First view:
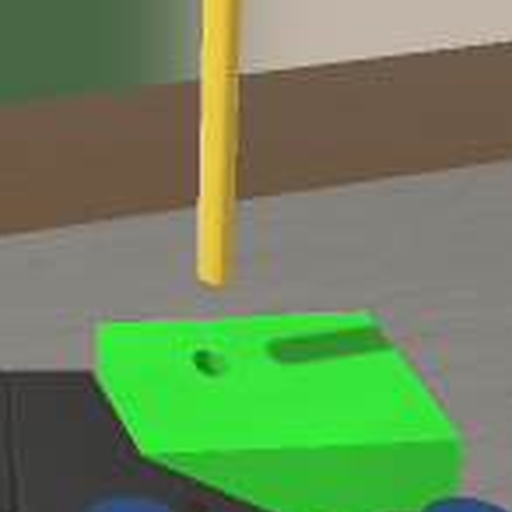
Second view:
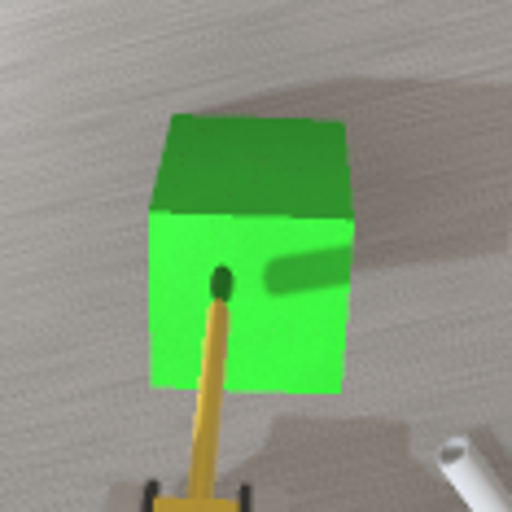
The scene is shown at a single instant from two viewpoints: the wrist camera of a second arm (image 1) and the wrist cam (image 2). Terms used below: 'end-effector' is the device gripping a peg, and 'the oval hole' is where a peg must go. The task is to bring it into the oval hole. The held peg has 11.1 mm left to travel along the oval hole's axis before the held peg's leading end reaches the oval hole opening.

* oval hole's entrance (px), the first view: (211, 362)
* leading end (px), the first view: (214, 275)
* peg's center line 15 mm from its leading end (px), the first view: (217, 148)
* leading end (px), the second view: (218, 318)
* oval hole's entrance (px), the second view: (222, 285)
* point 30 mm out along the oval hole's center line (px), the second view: (212, 381)
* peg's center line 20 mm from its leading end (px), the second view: (211, 386)
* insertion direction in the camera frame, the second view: [0.01, -0.49, 0.87]
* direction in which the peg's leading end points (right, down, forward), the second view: [0.01, -0.49, 0.87]
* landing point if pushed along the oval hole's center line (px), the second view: (222, 286)
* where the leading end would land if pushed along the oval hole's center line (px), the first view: (211, 362)

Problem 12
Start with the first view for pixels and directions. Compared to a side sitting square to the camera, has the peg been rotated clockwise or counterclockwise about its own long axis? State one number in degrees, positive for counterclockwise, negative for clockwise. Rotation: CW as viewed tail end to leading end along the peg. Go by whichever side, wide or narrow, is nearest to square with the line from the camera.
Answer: 10
